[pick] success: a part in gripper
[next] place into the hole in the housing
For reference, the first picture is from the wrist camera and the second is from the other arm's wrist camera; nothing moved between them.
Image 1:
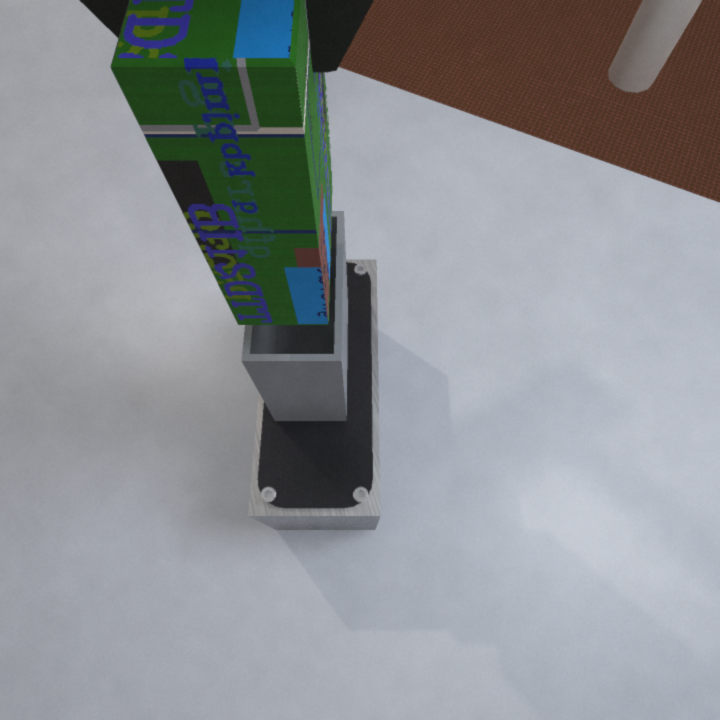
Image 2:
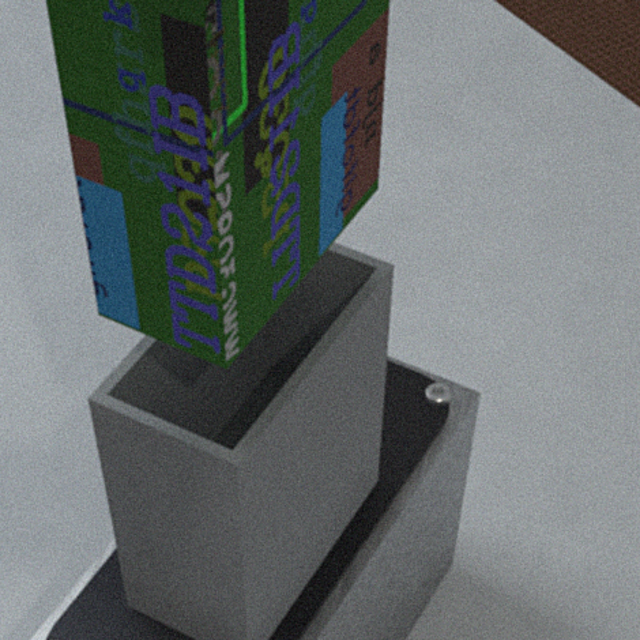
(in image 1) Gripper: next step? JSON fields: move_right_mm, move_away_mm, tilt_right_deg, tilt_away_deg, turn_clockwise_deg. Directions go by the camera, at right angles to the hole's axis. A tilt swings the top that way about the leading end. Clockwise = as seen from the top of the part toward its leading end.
{"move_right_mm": 0.0, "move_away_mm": 0.1, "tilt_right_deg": 0, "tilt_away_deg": 0, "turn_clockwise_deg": 0}
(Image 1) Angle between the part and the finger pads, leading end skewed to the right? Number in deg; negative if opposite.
0
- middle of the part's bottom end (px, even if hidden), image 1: [289, 248]
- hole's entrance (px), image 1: [296, 280]
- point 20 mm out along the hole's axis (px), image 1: [288, 246]
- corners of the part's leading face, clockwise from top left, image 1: [256, 182], [330, 182], [326, 323], [241, 323]
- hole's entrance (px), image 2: [247, 328]
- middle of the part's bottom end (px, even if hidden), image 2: [244, 252]
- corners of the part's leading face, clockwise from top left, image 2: [260, 153], [372, 193], [225, 367], [105, 317]
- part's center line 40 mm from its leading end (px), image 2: [236, 61]
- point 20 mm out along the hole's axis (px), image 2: [244, 250]
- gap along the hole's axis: 19 mm
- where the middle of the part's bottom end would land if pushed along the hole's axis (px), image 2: [247, 328]
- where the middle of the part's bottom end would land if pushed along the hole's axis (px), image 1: [296, 281]
